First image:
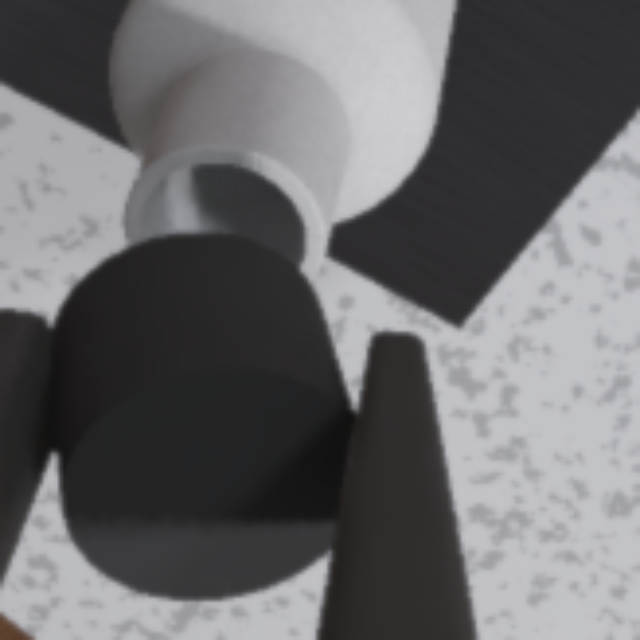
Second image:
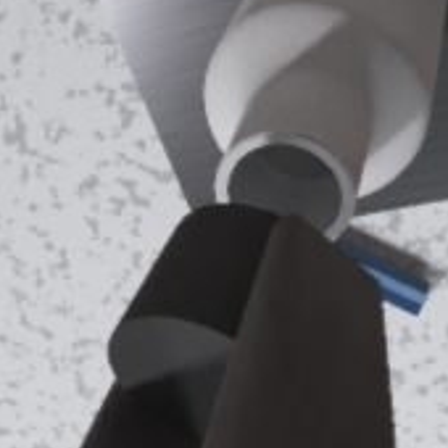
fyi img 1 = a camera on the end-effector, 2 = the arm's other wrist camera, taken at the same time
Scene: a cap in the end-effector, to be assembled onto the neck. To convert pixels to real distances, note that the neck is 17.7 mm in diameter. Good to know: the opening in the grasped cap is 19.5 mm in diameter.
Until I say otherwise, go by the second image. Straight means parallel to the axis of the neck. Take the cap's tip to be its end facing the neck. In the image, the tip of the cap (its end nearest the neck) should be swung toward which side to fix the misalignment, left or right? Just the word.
left
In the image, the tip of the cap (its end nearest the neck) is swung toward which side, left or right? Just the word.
right
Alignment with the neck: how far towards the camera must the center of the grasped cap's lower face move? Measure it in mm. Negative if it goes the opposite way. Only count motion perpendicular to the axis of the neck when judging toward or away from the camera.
0.4
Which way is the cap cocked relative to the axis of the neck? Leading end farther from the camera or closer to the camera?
closer
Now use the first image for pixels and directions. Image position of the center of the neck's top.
(223, 235)
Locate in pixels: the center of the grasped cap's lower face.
(187, 347)
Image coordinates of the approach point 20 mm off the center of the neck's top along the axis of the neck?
(176, 379)
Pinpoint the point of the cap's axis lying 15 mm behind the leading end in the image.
(212, 473)
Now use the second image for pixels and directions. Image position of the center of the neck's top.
(284, 195)
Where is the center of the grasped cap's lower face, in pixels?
(261, 273)
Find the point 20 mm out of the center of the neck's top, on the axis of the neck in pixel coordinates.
(253, 287)
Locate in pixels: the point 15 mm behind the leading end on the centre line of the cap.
(208, 374)
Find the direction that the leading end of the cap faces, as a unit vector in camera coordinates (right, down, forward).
[0.31, -0.78, 0.54]
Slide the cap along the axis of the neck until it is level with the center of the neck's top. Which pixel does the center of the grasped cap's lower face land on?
(286, 198)
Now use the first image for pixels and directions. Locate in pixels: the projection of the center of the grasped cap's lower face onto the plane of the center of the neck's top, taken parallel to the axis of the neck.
(224, 230)
